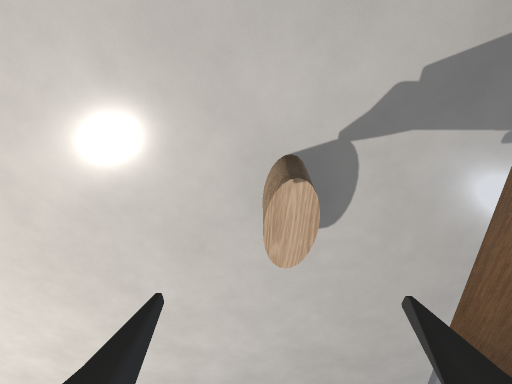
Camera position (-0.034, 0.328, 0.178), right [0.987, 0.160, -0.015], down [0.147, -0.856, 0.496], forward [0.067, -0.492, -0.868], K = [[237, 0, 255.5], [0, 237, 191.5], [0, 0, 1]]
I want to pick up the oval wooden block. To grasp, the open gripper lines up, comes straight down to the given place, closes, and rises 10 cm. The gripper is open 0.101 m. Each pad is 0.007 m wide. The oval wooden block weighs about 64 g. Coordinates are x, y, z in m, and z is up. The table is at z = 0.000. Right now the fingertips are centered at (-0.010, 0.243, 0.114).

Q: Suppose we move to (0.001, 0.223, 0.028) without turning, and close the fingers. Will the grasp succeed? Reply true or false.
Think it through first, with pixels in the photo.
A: Open fingertips: (216, 218) and (346, 219)
Their height above the table: 0.028 m
Way in: clear.
The fingers overlap it by 0.014 m from their tips.
Width at the pads: 0.039 m
Once gripped, the pads press on it head-on.
Weight: about 64 g
Center of mass: (287, 211), 0.002 m horizontally from the middle of where it's gripped
The pads can hold that.
Answer: true
